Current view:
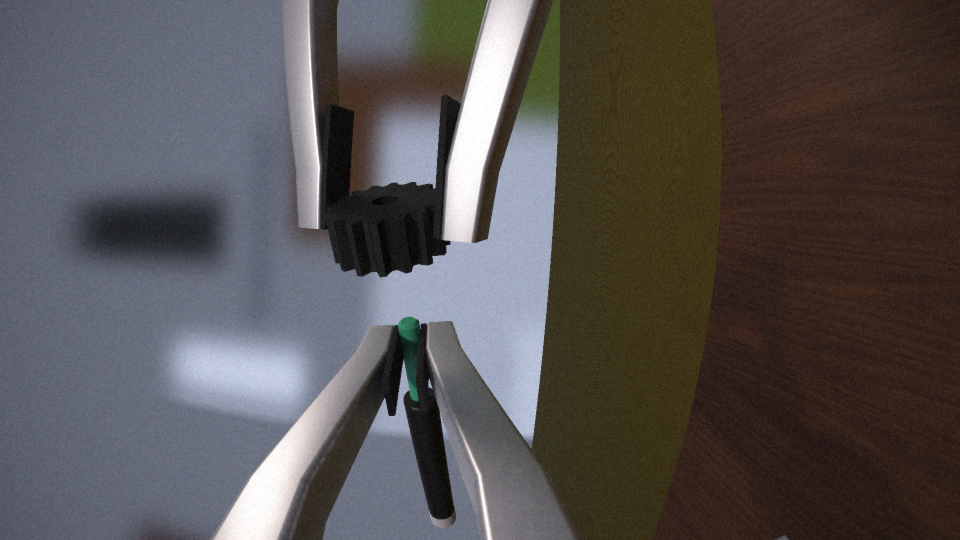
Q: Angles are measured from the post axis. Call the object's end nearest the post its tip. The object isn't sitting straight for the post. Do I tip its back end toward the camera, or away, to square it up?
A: Away
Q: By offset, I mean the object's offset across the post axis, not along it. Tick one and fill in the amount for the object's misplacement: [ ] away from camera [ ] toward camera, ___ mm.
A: Toward camera, 4.0 mm
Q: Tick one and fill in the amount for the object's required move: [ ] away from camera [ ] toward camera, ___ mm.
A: Away from camera, 4.0 mm
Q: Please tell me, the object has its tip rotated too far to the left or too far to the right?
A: Too far to the right.
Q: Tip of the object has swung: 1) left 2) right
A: 2
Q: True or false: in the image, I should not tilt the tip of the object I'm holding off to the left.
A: False
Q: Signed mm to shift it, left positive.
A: -1.8 mm
